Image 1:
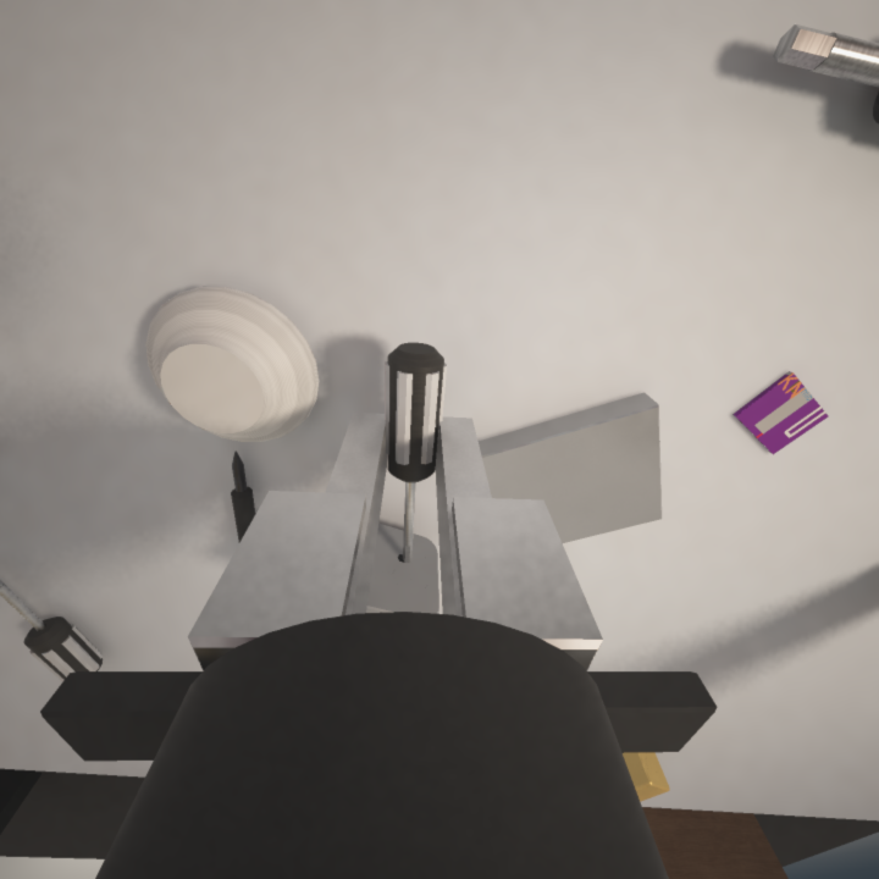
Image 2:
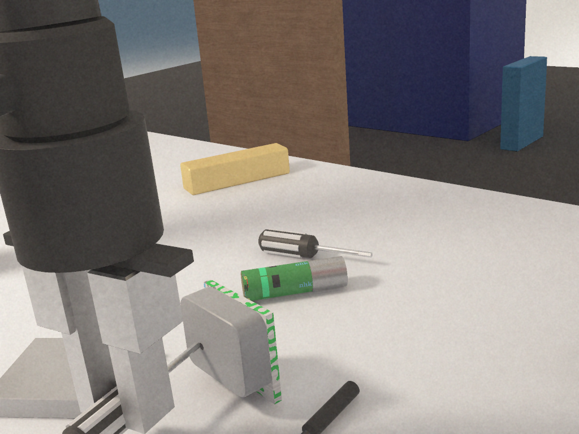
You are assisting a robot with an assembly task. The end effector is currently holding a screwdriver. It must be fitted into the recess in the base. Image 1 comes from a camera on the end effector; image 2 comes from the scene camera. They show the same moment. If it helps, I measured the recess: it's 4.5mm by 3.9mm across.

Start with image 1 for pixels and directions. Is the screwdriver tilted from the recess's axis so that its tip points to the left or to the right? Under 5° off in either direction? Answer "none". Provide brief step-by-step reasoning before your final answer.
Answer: Tip at (407, 559)
50 mm back along its center line: (411, 462)
If it were straight, that would be at (458, 472)
The difference has a component of 44.9 px to the left
At about 2.79 px/mm, that's 44.9 / 2.79 = 16.1 mm
Its tail end leans asin(16.1 / 50) = 19° that way, so its tip points to the right
Answer: right
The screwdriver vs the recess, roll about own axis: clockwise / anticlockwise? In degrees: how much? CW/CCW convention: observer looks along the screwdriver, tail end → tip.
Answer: Can't tell exactly from this view: probably between 20° clockwise and 22° anticlockwise. A closer look or another angle would help.
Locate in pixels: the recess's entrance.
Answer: (402, 558)
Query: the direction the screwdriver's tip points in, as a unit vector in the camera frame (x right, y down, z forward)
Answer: [-0.07, 0.86, 0.51]
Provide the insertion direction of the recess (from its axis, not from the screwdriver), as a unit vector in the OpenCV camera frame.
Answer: [-0.41, 0.78, 0.47]
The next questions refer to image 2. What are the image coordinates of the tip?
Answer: (198, 344)
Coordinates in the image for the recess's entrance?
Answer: (201, 346)
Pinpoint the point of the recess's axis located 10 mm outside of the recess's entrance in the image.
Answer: (185, 353)
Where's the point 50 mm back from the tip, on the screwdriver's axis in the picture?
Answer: (135, 396)
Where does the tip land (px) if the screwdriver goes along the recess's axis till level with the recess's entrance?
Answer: (199, 343)
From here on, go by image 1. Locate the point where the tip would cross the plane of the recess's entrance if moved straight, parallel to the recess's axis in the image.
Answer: (406, 560)
